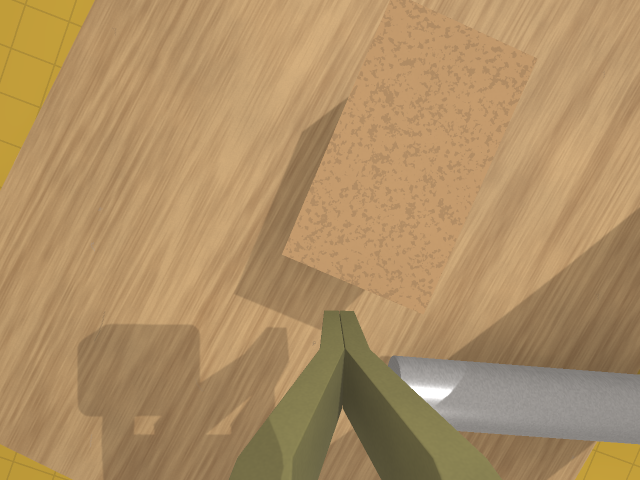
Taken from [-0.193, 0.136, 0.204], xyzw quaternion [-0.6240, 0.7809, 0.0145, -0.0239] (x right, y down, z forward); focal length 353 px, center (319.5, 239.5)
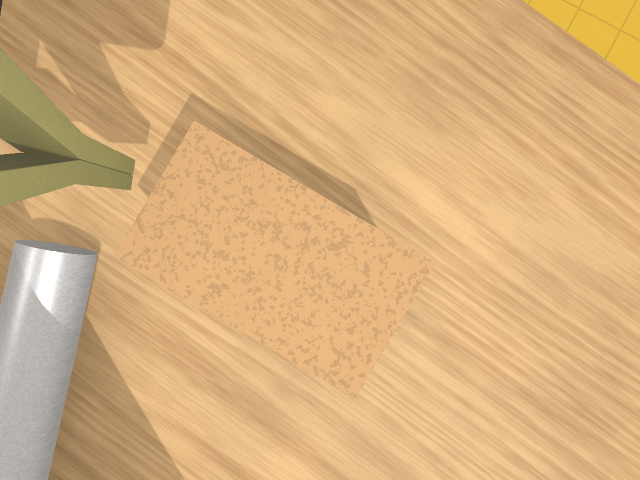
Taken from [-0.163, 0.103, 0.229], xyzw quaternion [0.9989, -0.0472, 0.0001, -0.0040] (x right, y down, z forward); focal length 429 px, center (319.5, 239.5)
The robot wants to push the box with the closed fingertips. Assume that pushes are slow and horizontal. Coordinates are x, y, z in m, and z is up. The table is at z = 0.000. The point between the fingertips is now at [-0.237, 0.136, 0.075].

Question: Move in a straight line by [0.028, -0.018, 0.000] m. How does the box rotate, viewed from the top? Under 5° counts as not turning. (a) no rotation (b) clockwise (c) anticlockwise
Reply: a

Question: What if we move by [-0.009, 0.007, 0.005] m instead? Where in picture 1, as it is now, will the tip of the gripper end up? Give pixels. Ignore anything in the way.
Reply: [326, 370]

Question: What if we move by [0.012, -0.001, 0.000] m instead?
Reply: [335, 306]

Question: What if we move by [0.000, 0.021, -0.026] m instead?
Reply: [288, 328]

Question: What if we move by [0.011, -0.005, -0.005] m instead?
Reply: [345, 302]

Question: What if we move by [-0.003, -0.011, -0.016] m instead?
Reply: [362, 324]

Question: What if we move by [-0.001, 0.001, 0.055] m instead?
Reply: [355, 426]

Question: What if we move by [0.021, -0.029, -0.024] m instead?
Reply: [389, 258]
